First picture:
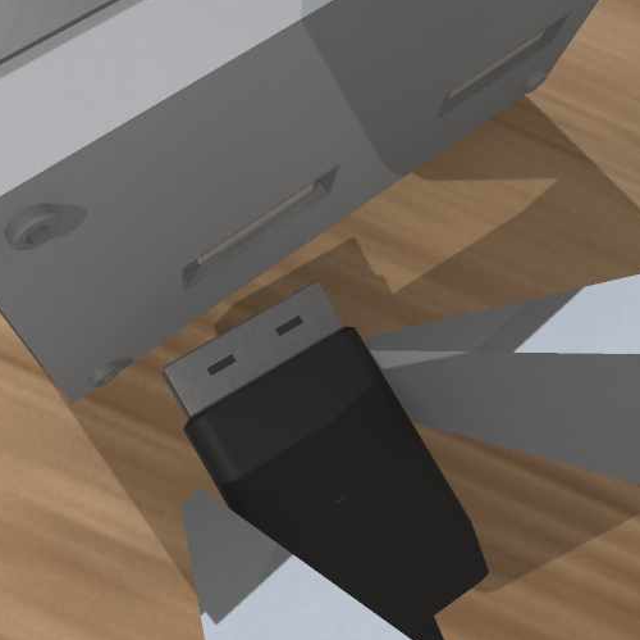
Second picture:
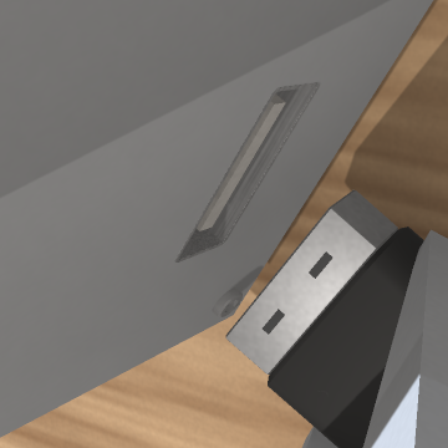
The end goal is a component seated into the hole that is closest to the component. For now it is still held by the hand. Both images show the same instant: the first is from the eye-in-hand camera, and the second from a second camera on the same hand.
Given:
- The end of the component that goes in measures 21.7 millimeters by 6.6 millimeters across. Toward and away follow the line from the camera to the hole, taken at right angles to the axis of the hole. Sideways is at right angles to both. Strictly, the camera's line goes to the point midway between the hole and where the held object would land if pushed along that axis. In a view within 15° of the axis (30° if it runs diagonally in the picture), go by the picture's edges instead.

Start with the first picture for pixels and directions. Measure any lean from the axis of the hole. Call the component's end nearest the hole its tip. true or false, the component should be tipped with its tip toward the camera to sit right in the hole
false
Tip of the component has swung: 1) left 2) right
2
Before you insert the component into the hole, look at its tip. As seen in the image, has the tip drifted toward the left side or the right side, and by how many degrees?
The right side, 7 degrees
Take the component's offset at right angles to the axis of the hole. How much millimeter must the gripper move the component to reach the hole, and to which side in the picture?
9.7 mm to the right
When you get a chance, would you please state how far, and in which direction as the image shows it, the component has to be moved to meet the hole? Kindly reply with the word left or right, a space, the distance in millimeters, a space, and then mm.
right 9.7 mm
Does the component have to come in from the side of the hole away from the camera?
Yes
